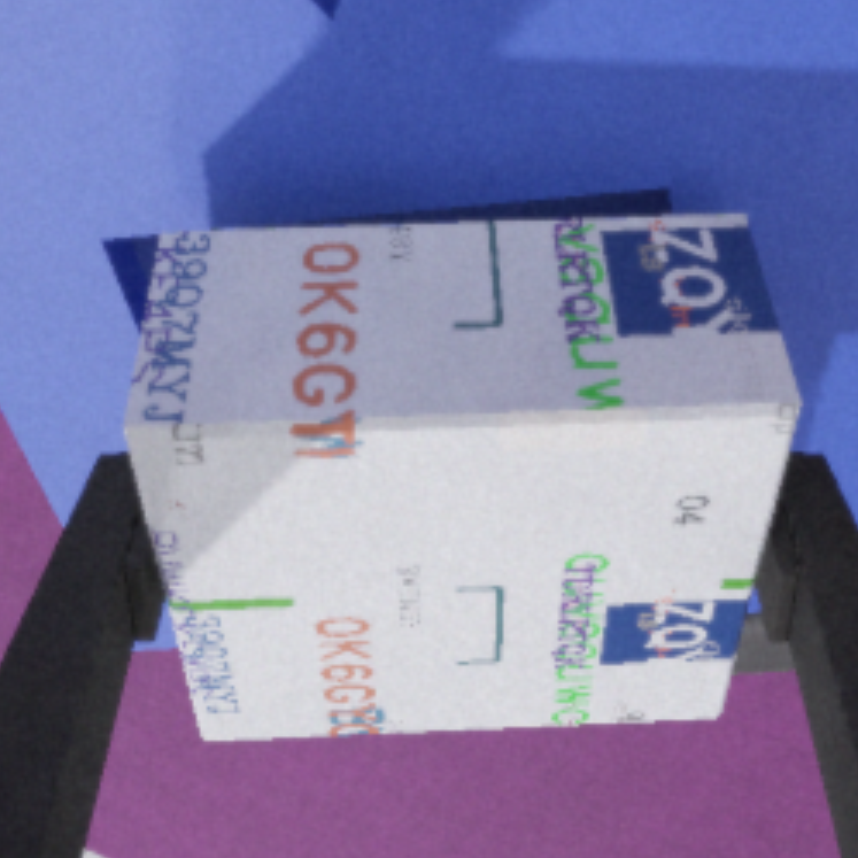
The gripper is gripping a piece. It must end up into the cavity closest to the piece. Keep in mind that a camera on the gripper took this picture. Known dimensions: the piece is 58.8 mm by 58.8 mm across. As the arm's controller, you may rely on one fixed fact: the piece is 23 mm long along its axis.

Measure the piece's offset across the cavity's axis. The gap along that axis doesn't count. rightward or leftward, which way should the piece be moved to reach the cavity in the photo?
leftward

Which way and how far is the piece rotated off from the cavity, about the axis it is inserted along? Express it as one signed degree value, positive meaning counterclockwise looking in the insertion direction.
-8°

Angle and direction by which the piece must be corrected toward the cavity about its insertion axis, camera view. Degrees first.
8° counterclockwise

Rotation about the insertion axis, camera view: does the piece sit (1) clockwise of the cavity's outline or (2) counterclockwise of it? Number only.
1

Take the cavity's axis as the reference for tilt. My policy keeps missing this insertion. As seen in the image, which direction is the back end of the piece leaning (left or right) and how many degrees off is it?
Right, 3 degrees

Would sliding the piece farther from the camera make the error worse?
No

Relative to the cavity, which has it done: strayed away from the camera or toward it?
toward

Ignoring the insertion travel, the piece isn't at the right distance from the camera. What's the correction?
Move it farther from the camera.

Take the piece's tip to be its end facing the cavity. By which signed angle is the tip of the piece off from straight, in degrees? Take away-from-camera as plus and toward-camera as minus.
-2°

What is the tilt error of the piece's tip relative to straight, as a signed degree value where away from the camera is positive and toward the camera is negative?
-2°

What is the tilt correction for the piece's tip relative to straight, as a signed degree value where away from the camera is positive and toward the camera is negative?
+2°
